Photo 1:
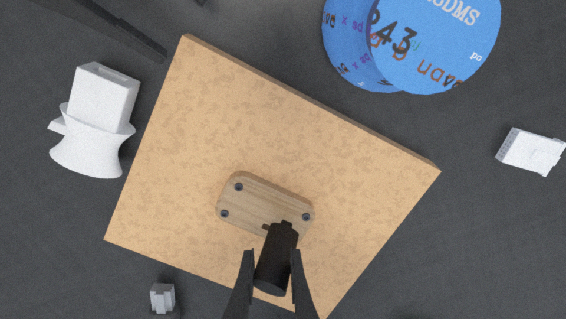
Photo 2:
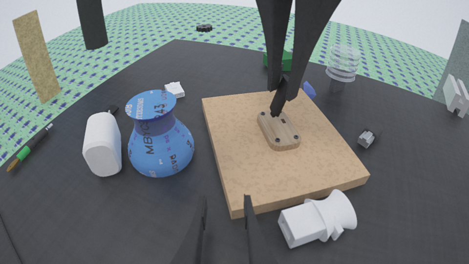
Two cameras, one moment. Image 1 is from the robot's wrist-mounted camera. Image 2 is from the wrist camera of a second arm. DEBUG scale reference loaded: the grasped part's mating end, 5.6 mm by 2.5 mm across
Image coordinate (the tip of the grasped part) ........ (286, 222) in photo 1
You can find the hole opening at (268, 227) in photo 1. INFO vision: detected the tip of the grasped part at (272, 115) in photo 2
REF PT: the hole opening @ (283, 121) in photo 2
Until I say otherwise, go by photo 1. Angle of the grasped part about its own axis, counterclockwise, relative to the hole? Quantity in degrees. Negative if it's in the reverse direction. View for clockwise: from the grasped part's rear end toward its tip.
7
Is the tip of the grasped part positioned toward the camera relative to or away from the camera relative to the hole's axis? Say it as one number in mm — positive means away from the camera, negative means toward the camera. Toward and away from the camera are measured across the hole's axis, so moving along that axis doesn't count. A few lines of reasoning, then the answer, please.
Photo 1: tip at (286, 222), hole at (268, 227)
Photo 2: tip at (272, 115), hole at (283, 121)
Let g be the gap along the axis, d the offset away from photo 1's camera, and s the offset to the right in photo 1
s ≈ 9.0 mm
In photo 1 it looks -2.8 mm out along the axis: 0.58 g + 0.82 d - 0.04 s = -2.8
In photo 2 it looks 2.7 mm out along the axis: 0.8 g + 0.5 d + 0.33 s = 2.7
Solving: g = 2.7 mm, d = -4.9 mm
So: -4.9
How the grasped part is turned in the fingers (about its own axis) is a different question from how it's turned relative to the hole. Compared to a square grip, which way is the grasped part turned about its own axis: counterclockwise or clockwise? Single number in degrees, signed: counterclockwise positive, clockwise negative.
-21
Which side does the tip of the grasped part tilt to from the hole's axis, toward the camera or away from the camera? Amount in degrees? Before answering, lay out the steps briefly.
Tip at (286, 222)
30 mm back along its center line: (273, 270)
If it were straight, that would be at (288, 266)
The difference has a component of 6.0 px away from the camera
At about 1.97 px/mm, that's 6.0 / 1.97 = 3.0 mm
Its rear end leans asin(3.0 / 30) = 6° that way, so its tip points toward the camera
So: Toward, 6°
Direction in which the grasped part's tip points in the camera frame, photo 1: [0.19, -0.49, 0.85]
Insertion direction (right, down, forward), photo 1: [-0.01, -0.41, 0.91]
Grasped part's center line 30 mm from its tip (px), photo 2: (284, 88)
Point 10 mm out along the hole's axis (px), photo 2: (285, 111)
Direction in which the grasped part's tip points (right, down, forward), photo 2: [-0.22, 0.68, 0.70]
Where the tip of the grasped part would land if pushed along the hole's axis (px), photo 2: (271, 118)
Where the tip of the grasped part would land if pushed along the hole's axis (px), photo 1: (286, 219)
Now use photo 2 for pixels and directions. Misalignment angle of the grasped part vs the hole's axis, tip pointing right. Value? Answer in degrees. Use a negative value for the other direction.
-13
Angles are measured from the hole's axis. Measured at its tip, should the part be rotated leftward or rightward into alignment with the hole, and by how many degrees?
Rightward, 13°
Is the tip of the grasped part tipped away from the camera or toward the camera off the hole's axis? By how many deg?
Away, 2°
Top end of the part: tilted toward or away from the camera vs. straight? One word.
toward
